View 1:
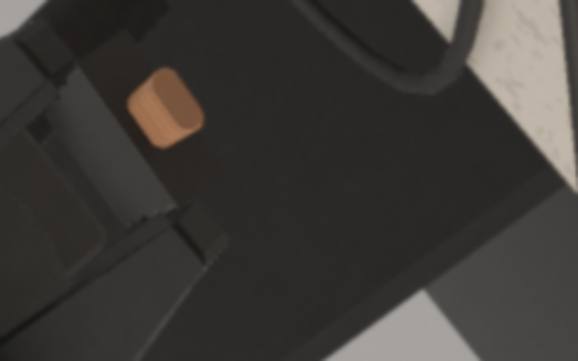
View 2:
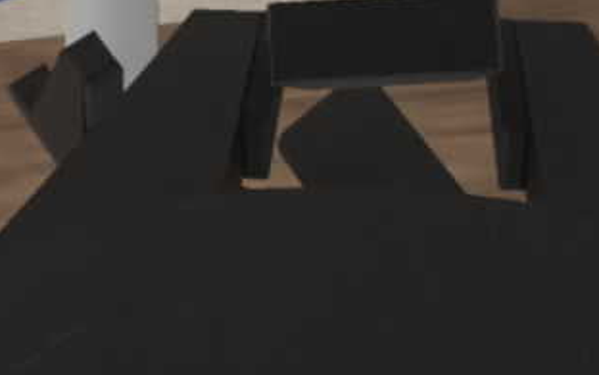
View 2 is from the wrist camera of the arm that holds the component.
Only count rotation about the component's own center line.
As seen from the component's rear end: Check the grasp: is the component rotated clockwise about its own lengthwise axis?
No
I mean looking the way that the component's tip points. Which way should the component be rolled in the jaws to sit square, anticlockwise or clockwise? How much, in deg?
Clockwise, 5°
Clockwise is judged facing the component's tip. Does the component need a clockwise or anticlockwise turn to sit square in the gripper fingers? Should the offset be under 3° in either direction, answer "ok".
Anticlockwise
